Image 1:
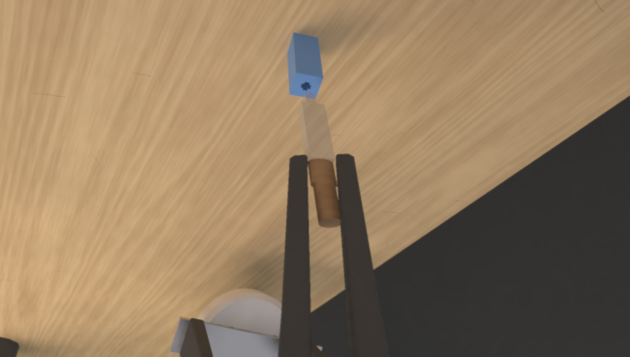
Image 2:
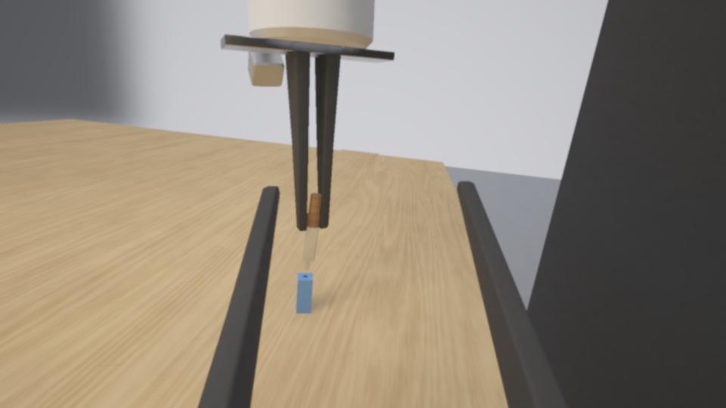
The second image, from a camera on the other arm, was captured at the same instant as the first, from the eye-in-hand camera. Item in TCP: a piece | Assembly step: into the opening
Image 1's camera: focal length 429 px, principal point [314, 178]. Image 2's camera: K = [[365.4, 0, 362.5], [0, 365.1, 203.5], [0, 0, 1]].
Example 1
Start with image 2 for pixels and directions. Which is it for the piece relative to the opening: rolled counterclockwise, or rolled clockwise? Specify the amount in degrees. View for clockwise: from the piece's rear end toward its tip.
Can't tell exactly from this view: probably between 14 degrees clockwise and 18 degrees counterclockwise. A closer look or another angle would help.
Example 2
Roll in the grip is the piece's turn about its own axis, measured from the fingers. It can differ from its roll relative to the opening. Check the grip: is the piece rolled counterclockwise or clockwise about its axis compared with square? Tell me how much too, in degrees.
Unclear from this view: probably between 22 degrees clockwise and 10 degrees counterclockwise. I'd look again from closer, or from another side.
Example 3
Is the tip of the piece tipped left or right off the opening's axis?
left
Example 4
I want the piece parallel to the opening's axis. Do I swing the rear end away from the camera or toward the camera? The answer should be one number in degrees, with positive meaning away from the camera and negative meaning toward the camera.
2
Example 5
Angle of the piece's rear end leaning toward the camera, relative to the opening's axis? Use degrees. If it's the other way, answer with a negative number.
2
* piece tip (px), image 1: [309, 95]
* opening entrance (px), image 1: [306, 86]
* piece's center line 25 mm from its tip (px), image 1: [316, 140]
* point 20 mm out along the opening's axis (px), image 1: [308, 118]
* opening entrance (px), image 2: [305, 276]
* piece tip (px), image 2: [306, 268]
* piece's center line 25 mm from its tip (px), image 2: [310, 239]
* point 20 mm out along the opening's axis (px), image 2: [306, 253]
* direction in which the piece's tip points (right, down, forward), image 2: [-0.17, 0.93, 0.32]
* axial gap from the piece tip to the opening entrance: 6.6 mm
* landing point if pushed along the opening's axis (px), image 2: [306, 275]
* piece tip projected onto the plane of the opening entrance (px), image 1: [308, 85]
